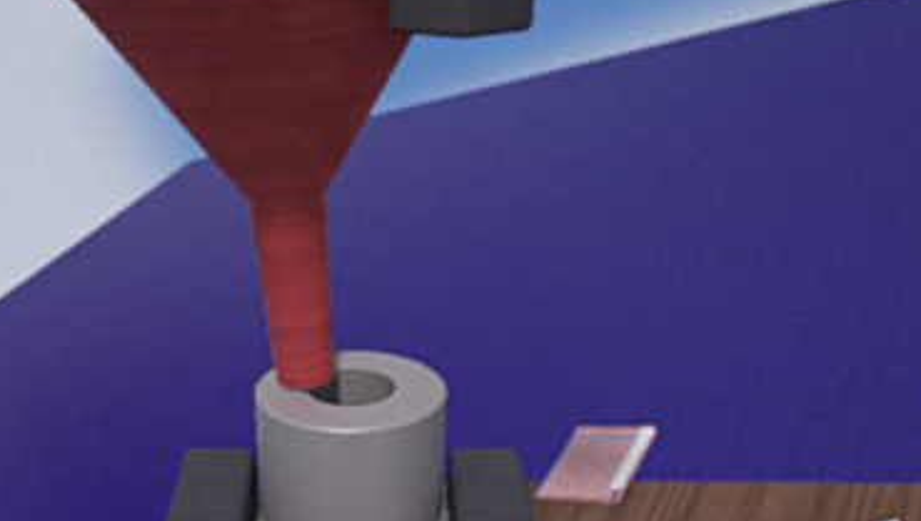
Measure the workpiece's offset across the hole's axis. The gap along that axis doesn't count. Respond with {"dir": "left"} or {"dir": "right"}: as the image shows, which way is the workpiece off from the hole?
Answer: {"dir": "left"}
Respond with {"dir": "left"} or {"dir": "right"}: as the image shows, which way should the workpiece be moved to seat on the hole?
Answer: {"dir": "right"}
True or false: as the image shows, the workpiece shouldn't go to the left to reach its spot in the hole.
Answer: True
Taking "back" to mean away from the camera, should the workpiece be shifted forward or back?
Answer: forward
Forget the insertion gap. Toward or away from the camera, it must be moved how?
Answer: Toward the camera
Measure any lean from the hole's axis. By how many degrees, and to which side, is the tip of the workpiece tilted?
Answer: 3.9° to the right
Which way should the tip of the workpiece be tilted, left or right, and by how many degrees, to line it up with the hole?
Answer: Left, 3.9 degrees
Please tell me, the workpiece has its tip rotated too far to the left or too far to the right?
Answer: Too far to the right.
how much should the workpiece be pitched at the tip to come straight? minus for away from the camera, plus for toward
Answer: +2.5°
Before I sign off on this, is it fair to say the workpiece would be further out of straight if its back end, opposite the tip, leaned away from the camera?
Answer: No
